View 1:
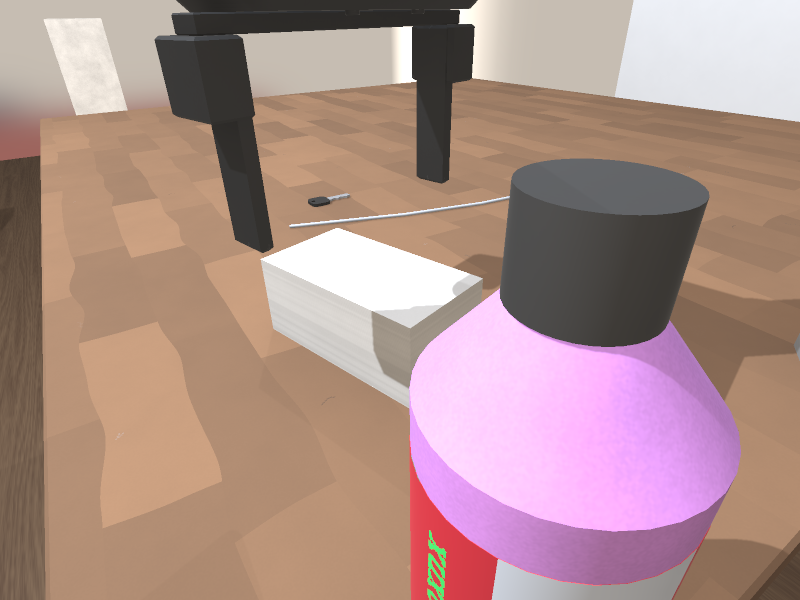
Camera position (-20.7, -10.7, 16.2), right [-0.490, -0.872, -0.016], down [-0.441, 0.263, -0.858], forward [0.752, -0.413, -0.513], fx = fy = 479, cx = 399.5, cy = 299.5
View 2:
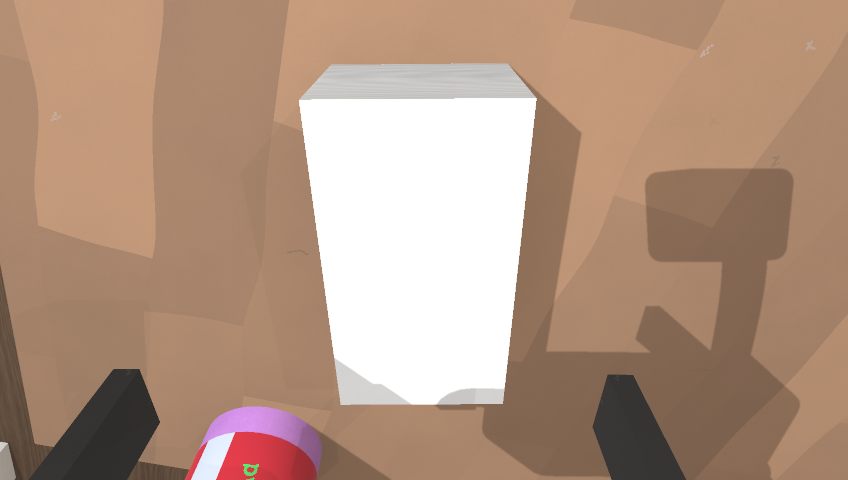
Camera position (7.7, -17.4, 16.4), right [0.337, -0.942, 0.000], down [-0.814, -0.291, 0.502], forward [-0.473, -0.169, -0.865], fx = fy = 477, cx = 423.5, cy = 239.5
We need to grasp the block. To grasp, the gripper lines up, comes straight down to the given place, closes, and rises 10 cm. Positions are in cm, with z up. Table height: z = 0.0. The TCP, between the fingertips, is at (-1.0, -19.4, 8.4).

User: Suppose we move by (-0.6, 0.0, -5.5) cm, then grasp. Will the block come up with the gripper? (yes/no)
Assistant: yes

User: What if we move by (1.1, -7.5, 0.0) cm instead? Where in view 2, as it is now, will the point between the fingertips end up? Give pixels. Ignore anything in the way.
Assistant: (671, 435)

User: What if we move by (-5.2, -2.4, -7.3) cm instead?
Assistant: (409, 353)
